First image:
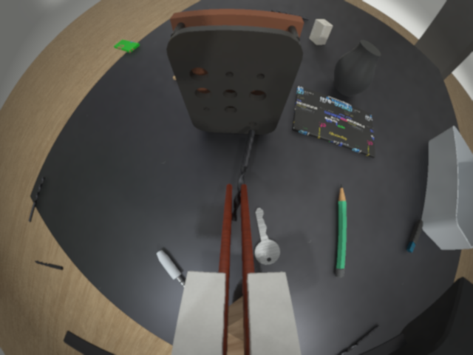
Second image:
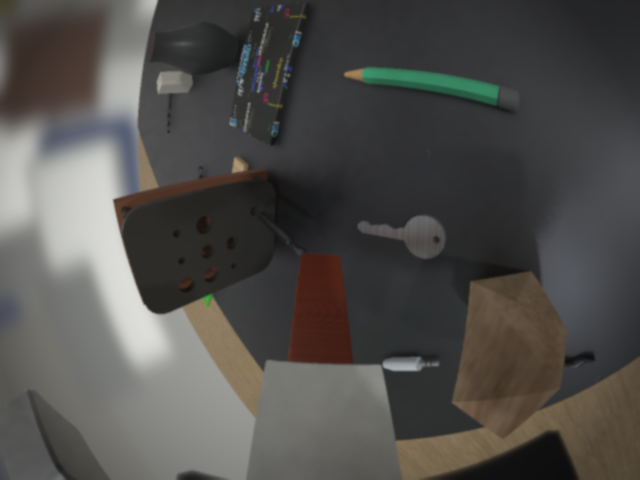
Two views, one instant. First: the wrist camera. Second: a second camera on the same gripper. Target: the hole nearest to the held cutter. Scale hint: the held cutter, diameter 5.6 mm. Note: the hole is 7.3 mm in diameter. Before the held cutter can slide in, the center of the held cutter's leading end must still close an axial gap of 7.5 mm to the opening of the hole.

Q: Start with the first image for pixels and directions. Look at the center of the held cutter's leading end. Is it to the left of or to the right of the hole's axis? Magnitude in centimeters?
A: 0.1 cm left

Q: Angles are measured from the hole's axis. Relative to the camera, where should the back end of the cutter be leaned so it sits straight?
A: Away from the camera

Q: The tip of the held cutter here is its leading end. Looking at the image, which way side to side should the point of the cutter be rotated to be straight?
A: Left
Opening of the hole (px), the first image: (252, 123)
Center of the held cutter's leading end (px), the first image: (251, 131)
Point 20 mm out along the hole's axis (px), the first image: (252, 144)
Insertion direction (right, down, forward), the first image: [0.06, -0.96, 0.26]
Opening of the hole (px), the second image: (254, 211)
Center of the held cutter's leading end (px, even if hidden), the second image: (260, 215)
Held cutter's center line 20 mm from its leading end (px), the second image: (277, 230)
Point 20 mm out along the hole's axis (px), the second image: (271, 220)
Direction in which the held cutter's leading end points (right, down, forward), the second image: [-0.68, -0.53, 0.51]
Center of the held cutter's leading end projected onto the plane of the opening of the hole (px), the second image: (254, 212)
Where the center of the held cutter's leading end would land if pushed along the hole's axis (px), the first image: (252, 123)
